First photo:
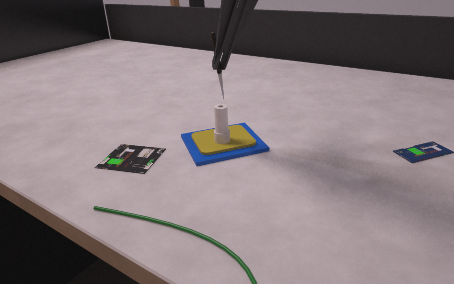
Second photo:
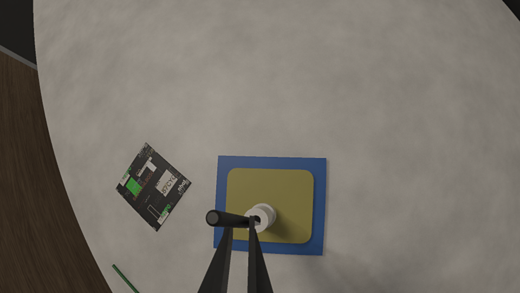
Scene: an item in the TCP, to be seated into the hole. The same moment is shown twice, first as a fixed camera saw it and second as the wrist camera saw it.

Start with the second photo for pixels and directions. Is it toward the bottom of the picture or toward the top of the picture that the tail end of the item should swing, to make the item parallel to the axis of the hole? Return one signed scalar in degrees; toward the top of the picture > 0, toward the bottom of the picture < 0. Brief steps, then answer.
Leading end at (260, 224)
50 mm back along its center line: (240, 221)
If it were straight, that would be at (246, 235)
The difference has a component of 13.3 px toward the top of the picture
At about 1.97 px/mm, that's 13.3 / 1.97 = 6.8 mm
Its tail end leans asin(6.8 / 50) = 8° that way, so its leading end points toward the bottom of the picture
Answer: -8

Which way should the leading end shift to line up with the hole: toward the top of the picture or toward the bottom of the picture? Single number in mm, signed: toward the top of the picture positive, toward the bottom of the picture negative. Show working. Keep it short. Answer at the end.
Leading end at (260, 224), hole at (255, 220)
Gap along the axis ≈ 9.3 mm
Pushed straight in, it lands at (261, 222)
Its miss has a component of 2.1 px toward the bottom of the picture
Scale that way ≈ 1.37 px/mm
Offset = 2.1 / 1.37 = 1.5 mm
Answer: 1.5

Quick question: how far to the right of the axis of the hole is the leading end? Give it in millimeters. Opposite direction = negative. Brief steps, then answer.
Leading end at (260, 224), hole at (255, 220)
Gap along the axis ≈ 9.3 mm
Pushed straight in, it lands at (261, 222)
Its miss has a component of 6.3 px to the right
Scale that way ≈ 1.38 px/mm
Offset = 6.3 / 1.38 = 4.6 mm
Answer: 4.6
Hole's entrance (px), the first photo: (220, 106)
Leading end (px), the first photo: (223, 99)
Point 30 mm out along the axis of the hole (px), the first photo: (219, 84)
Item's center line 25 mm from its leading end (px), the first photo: (220, 81)
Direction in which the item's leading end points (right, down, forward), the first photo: [0.15, 0.92, 0.36]
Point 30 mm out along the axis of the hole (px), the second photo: (248, 225)
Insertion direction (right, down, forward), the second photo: [0.16, 0.18, 0.97]
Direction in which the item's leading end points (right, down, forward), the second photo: [0.22, 0.31, 0.93]
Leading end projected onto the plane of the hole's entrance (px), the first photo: (224, 106)

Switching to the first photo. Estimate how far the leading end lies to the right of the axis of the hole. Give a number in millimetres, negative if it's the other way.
4.8

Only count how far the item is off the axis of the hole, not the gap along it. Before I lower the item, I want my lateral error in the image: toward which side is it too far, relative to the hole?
The right.
